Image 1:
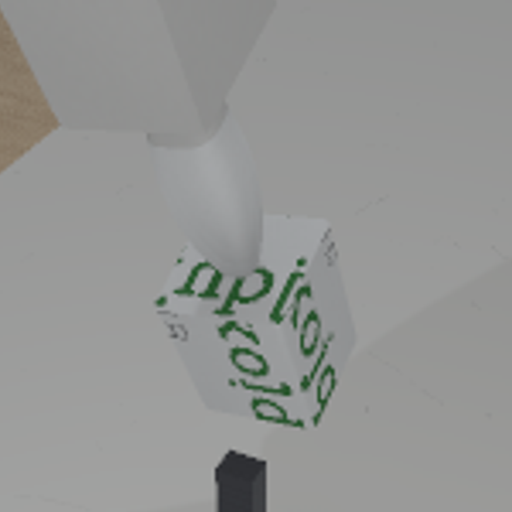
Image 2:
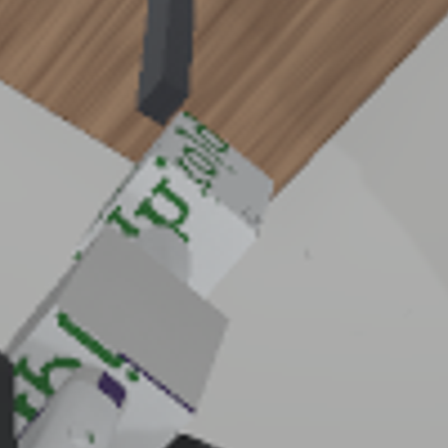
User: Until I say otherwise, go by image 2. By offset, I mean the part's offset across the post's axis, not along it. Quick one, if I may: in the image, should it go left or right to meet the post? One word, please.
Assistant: left
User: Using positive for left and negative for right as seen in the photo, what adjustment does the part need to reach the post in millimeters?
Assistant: +4.1 mm
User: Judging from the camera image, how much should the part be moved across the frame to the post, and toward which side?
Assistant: 4.1 mm toward the left
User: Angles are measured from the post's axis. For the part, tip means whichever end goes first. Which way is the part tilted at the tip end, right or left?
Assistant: Right
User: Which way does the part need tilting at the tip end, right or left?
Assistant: Left
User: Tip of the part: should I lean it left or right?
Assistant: Left.
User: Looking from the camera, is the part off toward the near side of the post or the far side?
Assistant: Far side
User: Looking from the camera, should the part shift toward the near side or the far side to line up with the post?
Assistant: Near side
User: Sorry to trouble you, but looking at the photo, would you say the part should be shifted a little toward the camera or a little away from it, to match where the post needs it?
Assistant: toward
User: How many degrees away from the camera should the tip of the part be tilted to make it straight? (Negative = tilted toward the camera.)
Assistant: -17°
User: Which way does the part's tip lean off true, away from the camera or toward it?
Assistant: Away
